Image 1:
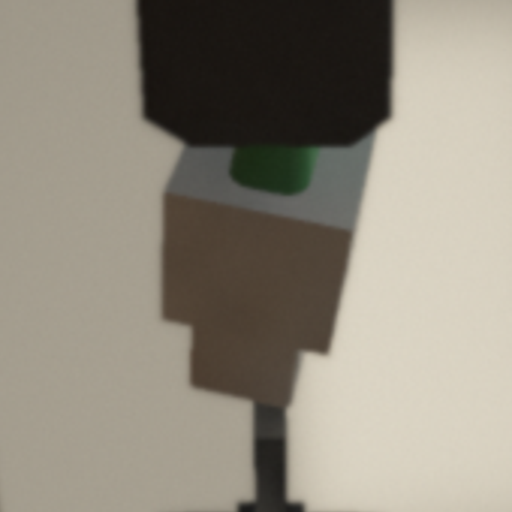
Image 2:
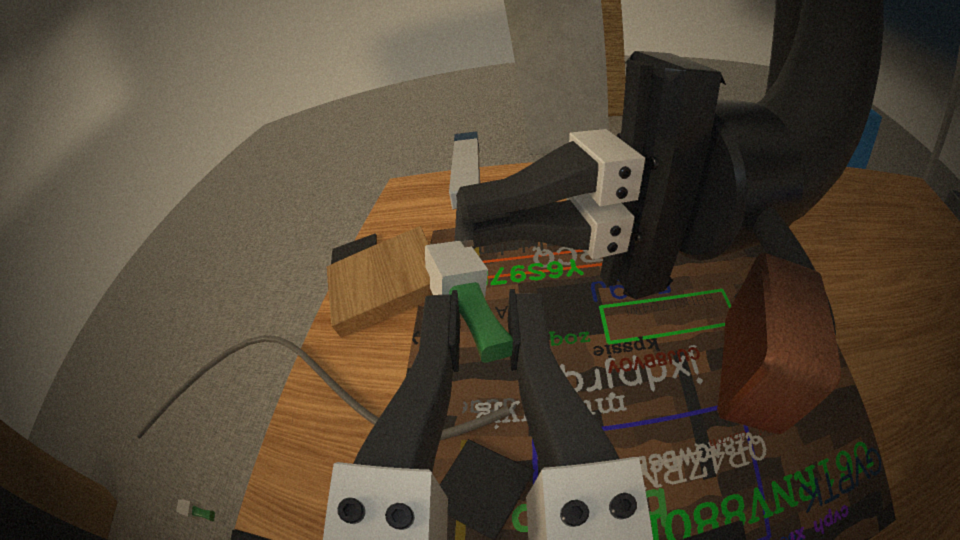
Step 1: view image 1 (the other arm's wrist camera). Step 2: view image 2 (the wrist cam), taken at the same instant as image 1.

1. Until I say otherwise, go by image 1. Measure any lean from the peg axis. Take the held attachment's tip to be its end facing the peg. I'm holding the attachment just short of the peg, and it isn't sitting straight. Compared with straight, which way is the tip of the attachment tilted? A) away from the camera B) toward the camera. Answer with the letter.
A

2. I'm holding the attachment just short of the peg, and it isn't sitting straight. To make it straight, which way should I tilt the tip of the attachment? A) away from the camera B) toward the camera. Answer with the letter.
B

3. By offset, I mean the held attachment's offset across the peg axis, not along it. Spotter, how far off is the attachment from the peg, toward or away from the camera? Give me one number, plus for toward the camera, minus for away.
-7.1 mm

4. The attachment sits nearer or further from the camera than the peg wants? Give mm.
Further, 7.1 mm.

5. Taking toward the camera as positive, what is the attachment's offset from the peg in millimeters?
-7.1 mm

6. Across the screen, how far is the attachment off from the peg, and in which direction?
1.2 mm to the left

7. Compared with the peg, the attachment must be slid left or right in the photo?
Right

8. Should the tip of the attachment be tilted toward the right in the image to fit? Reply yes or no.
yes

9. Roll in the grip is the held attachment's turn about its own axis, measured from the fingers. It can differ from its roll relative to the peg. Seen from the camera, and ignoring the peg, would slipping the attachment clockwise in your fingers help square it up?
No

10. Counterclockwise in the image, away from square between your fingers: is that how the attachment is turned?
No

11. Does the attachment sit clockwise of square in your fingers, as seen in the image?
Yes

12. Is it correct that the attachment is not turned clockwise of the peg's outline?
No

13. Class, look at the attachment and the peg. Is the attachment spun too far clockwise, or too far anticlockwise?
clockwise

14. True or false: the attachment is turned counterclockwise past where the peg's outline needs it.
False
